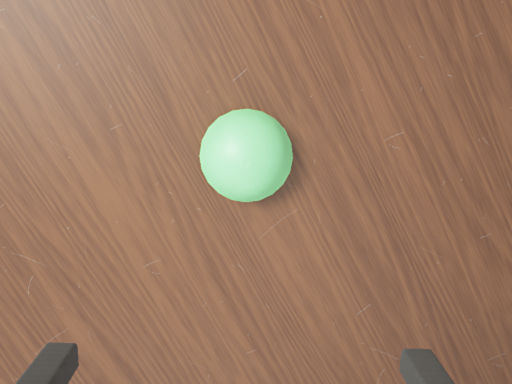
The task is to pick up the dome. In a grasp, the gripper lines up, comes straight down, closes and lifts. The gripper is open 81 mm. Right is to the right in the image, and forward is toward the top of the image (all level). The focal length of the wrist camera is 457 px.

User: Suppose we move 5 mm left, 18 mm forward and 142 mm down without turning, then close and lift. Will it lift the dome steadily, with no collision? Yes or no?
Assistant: No

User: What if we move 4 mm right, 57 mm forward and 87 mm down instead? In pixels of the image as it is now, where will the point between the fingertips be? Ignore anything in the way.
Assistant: (251, 111)

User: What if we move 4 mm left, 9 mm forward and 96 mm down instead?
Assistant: (235, 218)
